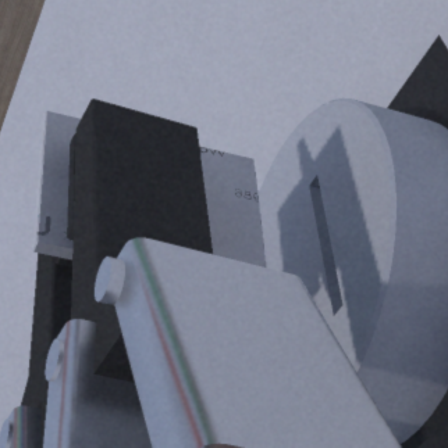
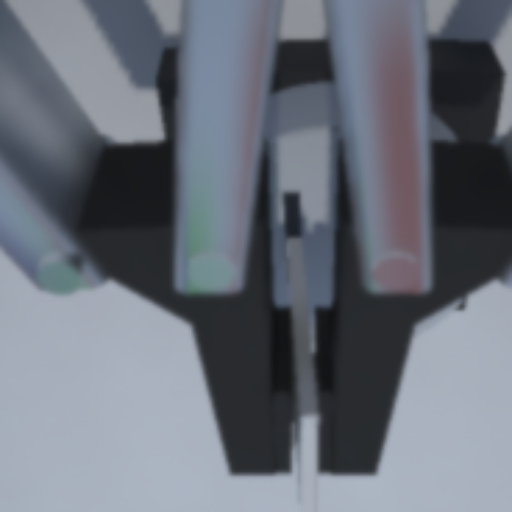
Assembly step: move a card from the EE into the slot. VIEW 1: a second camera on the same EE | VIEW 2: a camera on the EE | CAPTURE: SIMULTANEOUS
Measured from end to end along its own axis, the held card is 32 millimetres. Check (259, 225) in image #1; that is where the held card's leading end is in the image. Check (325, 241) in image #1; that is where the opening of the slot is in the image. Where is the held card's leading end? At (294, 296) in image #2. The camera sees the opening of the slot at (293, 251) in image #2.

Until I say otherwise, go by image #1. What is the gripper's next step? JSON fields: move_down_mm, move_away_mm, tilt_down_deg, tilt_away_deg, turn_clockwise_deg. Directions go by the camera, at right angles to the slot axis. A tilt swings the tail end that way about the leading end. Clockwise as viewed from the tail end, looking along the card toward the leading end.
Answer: {"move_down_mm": 0.1, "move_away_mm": 0.0, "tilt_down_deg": -1, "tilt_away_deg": -2, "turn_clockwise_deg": -1}
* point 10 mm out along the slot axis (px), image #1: (261, 226)
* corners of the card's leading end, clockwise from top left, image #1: (254, 159), (270, 289), (263, 298), (249, 168)
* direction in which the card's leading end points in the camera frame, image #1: [0.95, 0.22, 0.23]
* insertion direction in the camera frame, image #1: [0.93, 0.24, 0.26]
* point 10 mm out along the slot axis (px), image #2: (295, 294)
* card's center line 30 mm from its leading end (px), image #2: (307, 459)
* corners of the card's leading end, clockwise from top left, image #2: (286, 237), (301, 237), (301, 347), (289, 348)
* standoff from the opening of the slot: 10.4 mm
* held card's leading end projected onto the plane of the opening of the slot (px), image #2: (293, 251)
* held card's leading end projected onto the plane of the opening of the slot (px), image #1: (325, 241)
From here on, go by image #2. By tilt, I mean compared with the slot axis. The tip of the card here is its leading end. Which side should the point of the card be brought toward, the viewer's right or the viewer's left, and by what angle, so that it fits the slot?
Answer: The viewer's right, 2.0°
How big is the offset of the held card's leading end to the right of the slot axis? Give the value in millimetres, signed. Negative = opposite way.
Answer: -0.1
